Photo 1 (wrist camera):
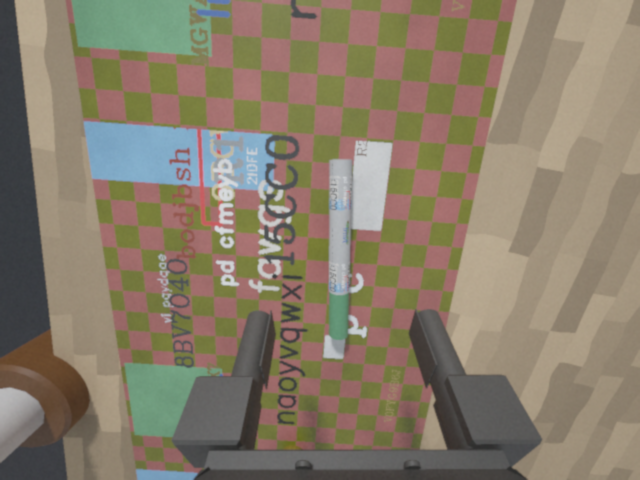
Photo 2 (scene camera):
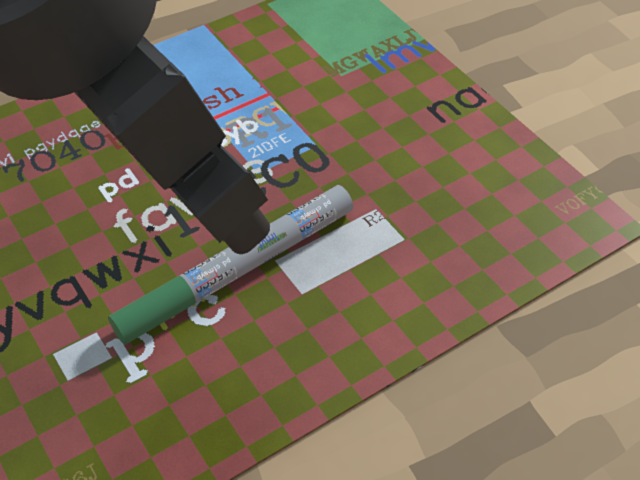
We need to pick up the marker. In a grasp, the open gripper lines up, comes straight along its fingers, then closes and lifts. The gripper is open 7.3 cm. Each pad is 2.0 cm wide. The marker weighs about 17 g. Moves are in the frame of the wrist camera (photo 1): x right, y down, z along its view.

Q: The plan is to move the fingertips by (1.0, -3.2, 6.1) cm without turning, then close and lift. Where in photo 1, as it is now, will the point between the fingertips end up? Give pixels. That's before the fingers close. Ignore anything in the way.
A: (348, 255)

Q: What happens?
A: It's held firmly, and lifts cleanly.
